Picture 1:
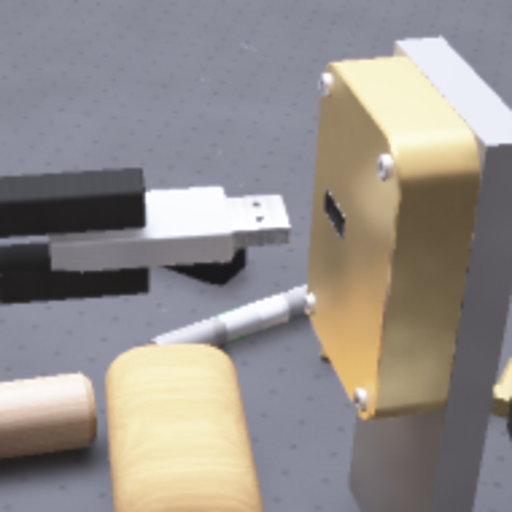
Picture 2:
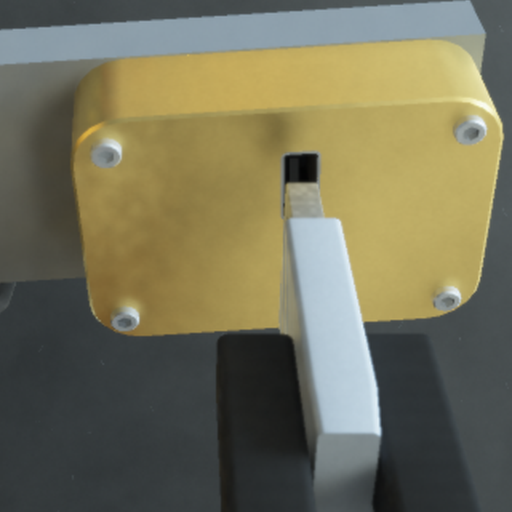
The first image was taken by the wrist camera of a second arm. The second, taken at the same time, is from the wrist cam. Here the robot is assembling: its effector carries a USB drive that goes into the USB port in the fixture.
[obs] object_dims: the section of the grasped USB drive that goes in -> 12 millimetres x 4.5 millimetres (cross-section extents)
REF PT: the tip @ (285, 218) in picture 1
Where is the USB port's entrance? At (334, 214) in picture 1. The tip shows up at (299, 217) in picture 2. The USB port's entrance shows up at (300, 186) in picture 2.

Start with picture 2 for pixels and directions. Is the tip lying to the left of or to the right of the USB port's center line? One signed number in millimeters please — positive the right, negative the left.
-1
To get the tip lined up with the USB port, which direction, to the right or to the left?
right
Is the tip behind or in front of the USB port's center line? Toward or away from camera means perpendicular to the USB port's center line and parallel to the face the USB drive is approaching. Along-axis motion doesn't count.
in front
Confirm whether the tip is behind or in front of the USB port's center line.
in front
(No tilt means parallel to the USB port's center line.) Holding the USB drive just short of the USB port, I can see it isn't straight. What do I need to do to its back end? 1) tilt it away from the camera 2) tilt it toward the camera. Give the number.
1
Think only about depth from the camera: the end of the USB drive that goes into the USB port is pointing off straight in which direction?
Away from the camera
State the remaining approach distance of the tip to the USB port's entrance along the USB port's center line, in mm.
10 mm
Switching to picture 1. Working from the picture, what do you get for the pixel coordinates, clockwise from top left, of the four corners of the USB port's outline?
(326, 188), (344, 218), (342, 240), (324, 209)
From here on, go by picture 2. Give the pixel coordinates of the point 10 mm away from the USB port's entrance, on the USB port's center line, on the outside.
(309, 231)
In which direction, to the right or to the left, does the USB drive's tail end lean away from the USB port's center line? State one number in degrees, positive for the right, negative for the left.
-1
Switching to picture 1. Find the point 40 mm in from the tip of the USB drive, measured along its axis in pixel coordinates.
(91, 232)
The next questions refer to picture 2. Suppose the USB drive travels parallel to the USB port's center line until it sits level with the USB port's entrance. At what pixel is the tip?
(291, 174)
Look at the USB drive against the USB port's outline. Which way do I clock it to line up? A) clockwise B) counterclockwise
B
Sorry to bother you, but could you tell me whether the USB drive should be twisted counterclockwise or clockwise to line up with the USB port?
Counterclockwise
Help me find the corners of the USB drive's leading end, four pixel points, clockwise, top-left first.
(285, 182), (318, 182), (312, 251), (281, 251)
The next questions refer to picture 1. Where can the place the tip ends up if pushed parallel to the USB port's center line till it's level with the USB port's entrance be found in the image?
(330, 214)
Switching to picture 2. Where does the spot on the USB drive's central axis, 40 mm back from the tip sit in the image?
(333, 426)
